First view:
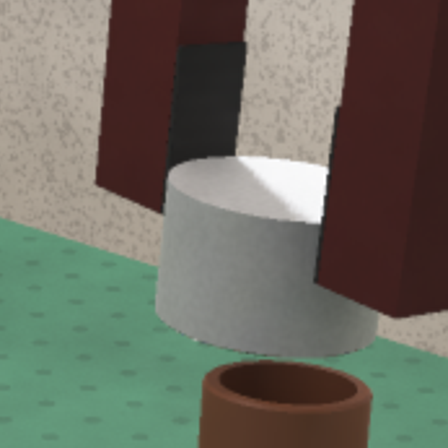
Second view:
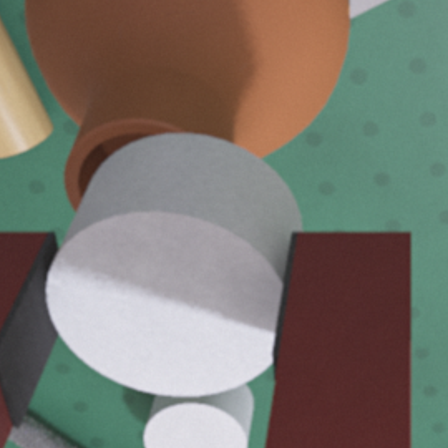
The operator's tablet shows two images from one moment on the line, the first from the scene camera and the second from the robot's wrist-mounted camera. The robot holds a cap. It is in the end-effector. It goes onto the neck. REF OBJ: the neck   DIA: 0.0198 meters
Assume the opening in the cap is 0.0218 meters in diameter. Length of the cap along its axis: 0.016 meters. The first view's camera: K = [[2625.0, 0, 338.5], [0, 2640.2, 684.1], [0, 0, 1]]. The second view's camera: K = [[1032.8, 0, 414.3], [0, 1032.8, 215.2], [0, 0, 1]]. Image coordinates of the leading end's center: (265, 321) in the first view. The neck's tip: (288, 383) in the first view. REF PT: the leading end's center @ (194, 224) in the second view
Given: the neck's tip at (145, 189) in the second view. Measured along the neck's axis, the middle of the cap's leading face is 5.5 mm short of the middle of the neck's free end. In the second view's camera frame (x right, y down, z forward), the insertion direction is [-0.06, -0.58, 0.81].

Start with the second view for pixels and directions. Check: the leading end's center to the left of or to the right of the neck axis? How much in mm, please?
7 mm right
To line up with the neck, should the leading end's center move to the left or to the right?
Left
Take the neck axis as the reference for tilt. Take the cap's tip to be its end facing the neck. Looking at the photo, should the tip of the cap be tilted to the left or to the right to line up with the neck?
To the left.
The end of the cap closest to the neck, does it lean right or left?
It leans right.
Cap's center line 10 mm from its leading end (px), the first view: (275, 238)
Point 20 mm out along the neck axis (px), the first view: (302, 212)
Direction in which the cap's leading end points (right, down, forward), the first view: [-0.13, 0.90, 0.43]
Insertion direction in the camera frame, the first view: [-0.09, 0.92, 0.39]
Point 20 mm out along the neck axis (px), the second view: (116, 292)
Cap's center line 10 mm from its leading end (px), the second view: (179, 276)
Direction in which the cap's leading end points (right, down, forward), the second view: [0.00, -0.58, 0.82]
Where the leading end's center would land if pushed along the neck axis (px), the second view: (199, 199)
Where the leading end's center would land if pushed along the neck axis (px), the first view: (262, 366)
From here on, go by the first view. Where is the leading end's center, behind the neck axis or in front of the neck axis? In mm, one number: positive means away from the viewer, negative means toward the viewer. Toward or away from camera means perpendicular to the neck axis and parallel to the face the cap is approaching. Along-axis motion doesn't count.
6
